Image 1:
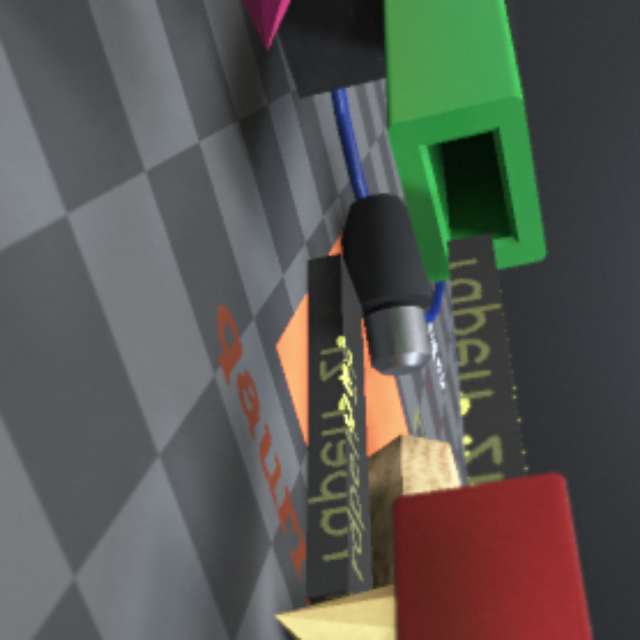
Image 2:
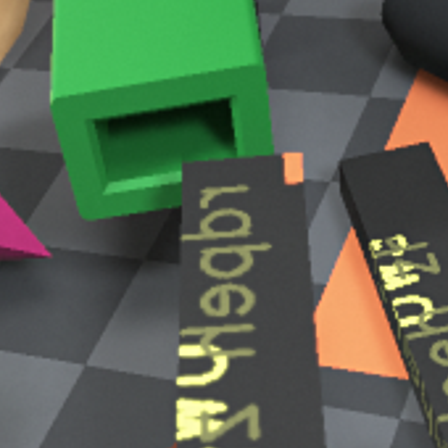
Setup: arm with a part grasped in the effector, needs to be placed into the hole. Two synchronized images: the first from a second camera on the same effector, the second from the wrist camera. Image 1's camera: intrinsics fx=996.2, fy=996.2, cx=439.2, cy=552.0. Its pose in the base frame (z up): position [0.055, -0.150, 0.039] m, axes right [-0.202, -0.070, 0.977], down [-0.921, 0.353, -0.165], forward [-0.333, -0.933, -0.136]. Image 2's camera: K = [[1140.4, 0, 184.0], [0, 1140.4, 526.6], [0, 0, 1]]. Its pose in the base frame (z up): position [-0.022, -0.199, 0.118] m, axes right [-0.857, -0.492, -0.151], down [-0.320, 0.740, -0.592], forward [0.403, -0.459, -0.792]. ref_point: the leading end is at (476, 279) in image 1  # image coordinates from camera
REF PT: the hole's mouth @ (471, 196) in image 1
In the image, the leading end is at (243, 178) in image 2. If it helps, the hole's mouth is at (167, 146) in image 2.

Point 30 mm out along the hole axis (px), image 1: (488, 337)
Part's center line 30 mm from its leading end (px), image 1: (492, 418)
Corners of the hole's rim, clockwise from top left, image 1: (426, 149), (493, 134), (512, 240), (451, 252)
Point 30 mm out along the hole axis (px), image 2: (179, 308)
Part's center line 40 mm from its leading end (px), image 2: (251, 420)
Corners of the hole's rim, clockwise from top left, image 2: (93, 126), (230, 103), (239, 166), (108, 187)
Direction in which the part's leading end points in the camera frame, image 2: [0.01, -0.80, 0.60]
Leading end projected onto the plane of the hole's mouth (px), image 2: (238, 145)
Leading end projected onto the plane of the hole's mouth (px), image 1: (472, 250)

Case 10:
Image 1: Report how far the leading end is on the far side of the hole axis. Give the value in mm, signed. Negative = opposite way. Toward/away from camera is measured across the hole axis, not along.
8.9

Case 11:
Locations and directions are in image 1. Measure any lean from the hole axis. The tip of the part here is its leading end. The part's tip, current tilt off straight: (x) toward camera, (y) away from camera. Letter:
y

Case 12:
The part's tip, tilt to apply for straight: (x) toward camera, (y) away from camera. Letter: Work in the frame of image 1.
x

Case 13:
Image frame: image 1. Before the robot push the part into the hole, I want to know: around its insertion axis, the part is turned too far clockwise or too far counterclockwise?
Too far clockwise

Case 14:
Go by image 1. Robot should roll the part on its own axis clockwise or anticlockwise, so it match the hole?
anticlockwise
